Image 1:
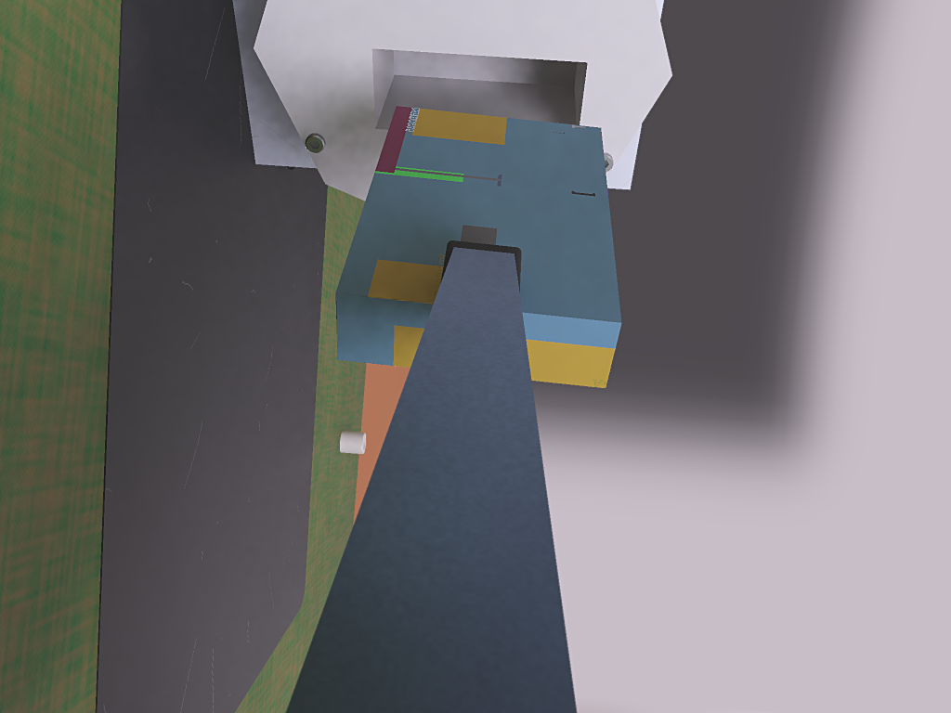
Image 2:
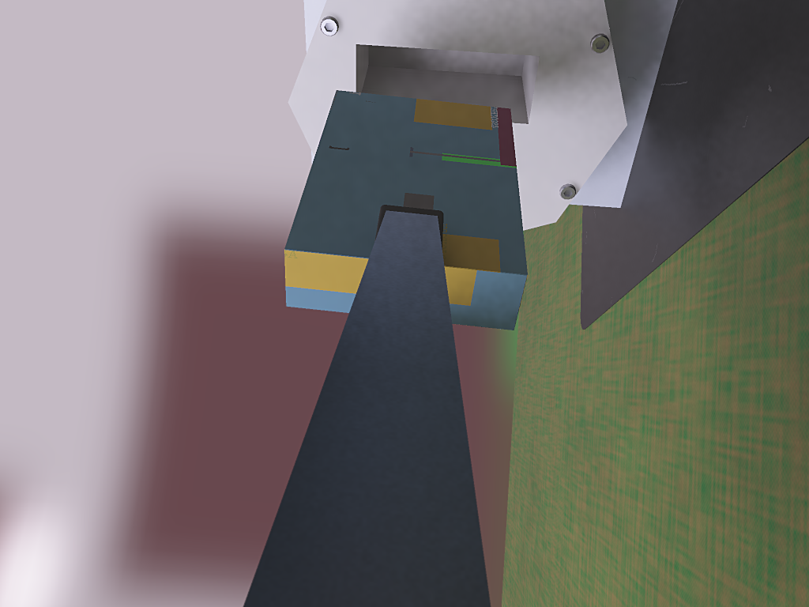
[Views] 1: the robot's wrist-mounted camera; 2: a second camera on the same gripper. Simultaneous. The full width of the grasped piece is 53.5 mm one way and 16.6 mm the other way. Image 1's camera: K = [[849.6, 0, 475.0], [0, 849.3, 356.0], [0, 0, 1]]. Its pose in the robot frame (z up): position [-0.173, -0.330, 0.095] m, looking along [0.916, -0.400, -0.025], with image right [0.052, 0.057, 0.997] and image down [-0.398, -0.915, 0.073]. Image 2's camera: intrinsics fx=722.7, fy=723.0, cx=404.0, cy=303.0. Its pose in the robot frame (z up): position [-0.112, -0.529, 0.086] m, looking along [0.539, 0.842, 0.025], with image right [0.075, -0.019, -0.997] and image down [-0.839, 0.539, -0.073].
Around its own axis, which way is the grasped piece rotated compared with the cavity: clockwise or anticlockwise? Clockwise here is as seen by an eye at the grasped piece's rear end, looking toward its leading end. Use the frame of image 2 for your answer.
clockwise

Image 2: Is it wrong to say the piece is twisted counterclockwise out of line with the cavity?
Yes
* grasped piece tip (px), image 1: [495, 145]
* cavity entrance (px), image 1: [477, 96]
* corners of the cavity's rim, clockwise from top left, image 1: [372, 48], [587, 62], [577, 142], [375, 128]
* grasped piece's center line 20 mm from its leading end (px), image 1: [491, 182]
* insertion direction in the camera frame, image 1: [0.07, -0.65, 0.76]
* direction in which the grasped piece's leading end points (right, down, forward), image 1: [0.07, -0.65, 0.76]
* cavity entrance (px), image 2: [444, 85]
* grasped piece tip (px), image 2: [420, 124]
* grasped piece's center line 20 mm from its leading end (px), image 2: [417, 155]
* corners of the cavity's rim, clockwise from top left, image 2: [355, 44], [539, 56], [528, 124], [356, 112]
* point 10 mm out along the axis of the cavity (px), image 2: [444, 97]
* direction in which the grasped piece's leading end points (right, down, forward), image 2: [0.07, -0.65, 0.76]
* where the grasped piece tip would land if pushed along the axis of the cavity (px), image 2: [425, 83]
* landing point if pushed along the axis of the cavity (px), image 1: [500, 98]

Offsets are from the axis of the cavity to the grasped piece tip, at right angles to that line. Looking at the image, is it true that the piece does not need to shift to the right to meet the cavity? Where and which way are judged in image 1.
Yes
